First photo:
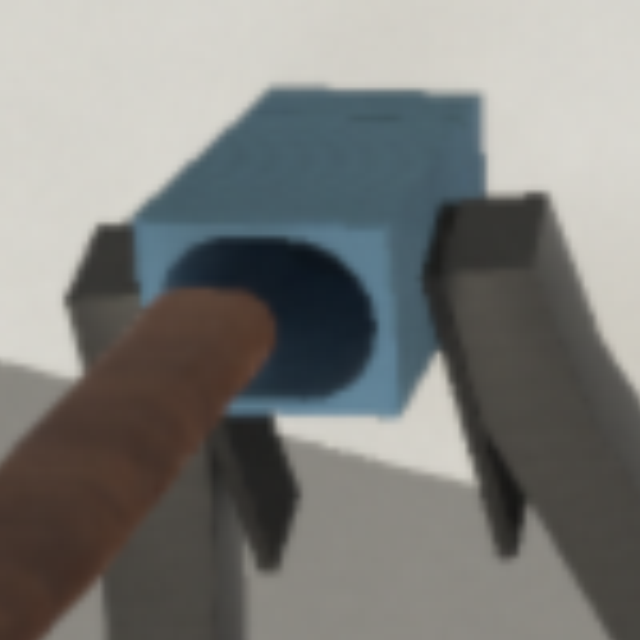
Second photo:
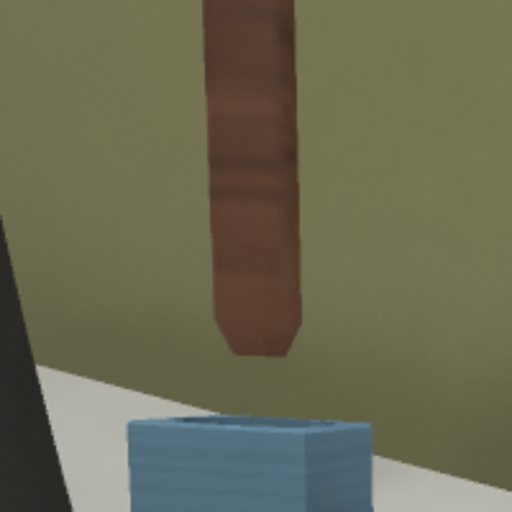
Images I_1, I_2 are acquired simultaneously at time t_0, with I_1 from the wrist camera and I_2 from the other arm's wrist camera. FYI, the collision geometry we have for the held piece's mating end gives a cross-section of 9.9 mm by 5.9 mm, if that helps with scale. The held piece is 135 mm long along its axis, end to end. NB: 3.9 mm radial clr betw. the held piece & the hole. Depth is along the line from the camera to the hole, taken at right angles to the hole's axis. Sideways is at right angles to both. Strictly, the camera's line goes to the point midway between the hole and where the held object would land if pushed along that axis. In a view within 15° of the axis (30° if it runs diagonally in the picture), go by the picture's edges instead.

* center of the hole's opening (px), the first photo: (267, 320)
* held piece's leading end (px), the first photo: (224, 312)
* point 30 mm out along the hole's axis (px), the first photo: (164, 451)
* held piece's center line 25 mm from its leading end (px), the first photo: (130, 422)
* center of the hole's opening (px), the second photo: (257, 421)
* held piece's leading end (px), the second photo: (259, 356)
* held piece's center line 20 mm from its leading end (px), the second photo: (254, 180)
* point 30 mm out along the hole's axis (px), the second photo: (249, 152)
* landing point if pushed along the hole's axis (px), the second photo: (261, 420)
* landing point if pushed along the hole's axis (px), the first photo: (248, 283)
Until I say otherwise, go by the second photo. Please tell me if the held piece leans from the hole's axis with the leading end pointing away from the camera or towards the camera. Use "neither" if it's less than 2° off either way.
neither
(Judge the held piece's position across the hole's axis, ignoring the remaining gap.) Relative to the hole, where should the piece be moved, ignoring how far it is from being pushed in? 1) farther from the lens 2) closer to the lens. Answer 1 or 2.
2
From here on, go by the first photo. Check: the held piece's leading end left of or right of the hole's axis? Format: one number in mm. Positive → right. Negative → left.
-1
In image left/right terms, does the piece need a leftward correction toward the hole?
No
